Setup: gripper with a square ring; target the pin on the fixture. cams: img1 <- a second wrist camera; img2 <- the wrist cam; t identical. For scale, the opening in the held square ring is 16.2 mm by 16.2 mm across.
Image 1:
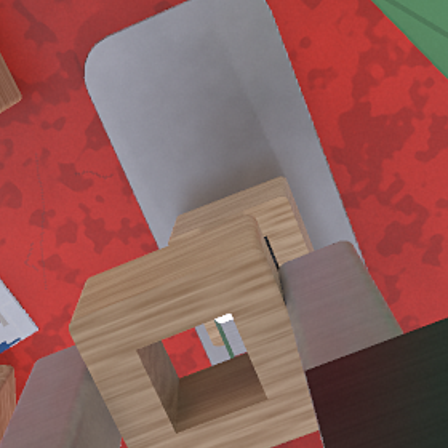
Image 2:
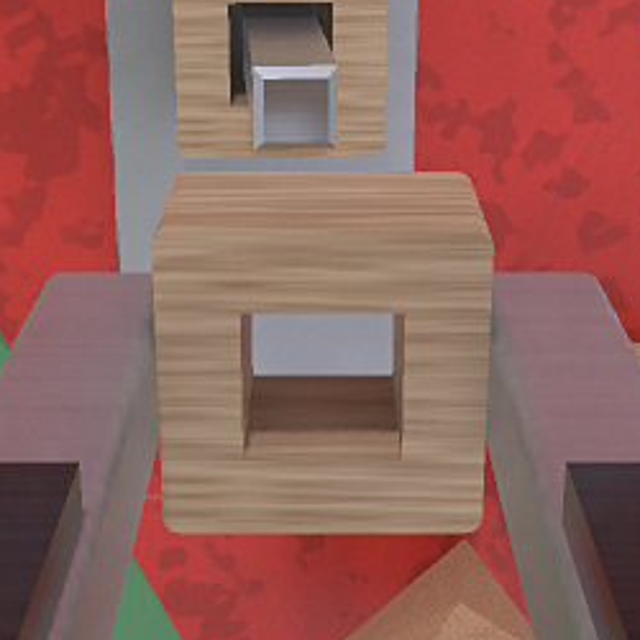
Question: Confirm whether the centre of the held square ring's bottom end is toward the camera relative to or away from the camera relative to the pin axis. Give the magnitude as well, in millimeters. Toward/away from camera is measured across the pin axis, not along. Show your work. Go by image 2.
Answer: Image 2: leading end at (322, 310), pin at (296, 110)
Image 1: leading end at (202, 325), pin at (245, 333)
Let g be the gap along the axis, d the offset away from image 2's camera, and s the offset to the right in image 2
s ≈ -2.6 mm
In image 2 it looks 22.8 mm out along the axis: 0.24 g + 0.97 d + 0.03 s = 22.8
In image 1 it looks -0.9 mm out along the axis: 0.41 g - 0.72 d + 0.56 s = -0.9
Solving: g = 29.8 mm, d = 16.2 mm
Final answer: Away, 16.2 mm
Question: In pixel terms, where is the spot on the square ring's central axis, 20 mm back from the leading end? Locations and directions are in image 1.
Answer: (202, 371)
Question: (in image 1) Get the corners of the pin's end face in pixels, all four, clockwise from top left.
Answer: (220, 323), (256, 310), (269, 343), (234, 355)
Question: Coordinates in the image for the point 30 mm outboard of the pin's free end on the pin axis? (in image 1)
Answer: (241, 398)
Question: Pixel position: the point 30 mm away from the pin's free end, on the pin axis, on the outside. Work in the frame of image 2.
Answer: (313, 172)
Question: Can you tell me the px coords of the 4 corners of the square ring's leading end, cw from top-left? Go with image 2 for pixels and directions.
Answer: (173, 171), (472, 171), (462, 440), (183, 440)
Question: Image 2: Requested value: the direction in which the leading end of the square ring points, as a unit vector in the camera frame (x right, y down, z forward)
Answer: [0.00, -0.33, 0.94]
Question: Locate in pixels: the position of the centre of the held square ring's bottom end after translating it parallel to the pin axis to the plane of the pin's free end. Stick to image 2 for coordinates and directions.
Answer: (304, 229)
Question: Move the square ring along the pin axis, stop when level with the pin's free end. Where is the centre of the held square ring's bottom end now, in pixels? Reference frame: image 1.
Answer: (212, 270)
